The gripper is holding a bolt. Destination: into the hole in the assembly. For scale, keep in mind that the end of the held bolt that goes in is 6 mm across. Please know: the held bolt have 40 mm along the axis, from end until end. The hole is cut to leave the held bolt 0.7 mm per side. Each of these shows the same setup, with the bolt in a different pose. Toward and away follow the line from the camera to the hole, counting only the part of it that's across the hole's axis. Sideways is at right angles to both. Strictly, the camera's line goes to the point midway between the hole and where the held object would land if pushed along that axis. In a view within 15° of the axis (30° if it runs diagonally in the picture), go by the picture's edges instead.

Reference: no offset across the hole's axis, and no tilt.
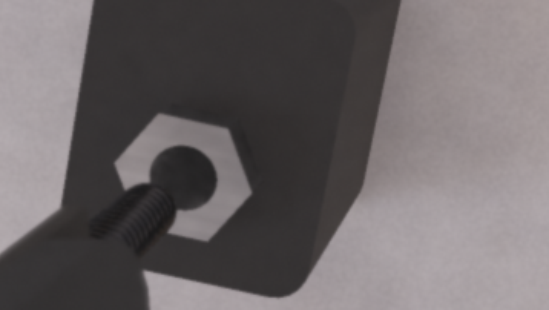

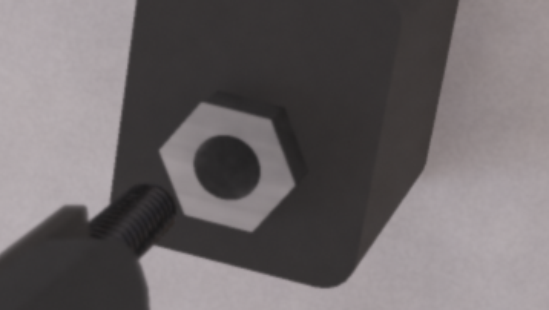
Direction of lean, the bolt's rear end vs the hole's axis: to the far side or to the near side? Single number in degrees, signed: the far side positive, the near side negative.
-7
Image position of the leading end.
[149, 209]

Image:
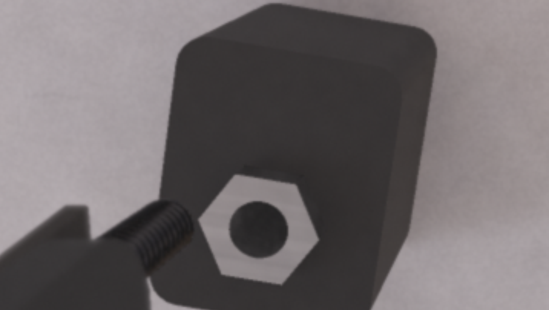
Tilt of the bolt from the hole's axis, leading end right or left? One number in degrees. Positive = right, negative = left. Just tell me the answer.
3
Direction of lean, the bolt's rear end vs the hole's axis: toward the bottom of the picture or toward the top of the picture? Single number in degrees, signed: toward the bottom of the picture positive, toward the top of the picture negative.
-2
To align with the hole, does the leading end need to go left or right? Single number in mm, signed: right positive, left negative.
1
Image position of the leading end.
[167, 225]

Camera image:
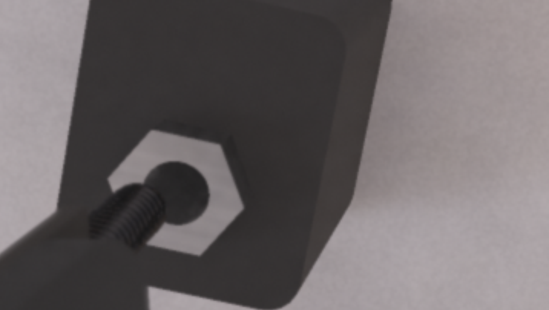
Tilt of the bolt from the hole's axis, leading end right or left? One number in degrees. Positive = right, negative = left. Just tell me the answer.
-1
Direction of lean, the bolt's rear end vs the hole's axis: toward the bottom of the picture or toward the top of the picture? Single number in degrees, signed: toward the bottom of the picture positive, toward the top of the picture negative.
0
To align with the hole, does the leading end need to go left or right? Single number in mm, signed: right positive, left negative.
0
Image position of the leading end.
[138, 209]

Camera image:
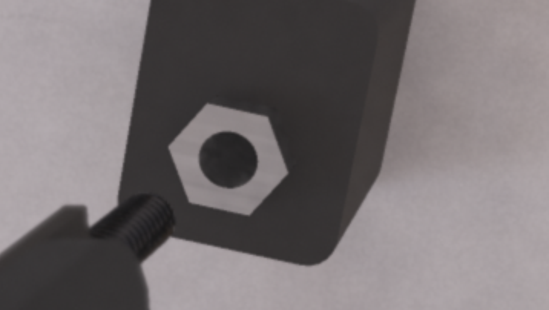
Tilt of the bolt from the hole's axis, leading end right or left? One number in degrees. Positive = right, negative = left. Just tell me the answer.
0
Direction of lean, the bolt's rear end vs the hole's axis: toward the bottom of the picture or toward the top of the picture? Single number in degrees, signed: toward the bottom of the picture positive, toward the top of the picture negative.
-2
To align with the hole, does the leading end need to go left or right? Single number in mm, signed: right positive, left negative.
-1
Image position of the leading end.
[147, 219]

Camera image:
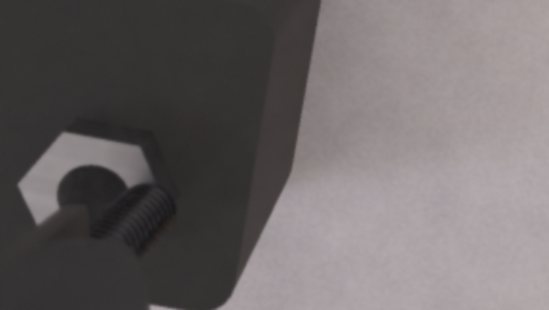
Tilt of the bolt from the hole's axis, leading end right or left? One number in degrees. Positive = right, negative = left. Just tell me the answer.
3
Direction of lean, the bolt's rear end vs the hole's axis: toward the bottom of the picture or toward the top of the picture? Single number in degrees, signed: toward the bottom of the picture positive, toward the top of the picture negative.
-6
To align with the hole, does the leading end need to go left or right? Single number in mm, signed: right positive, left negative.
-6
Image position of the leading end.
[149, 209]
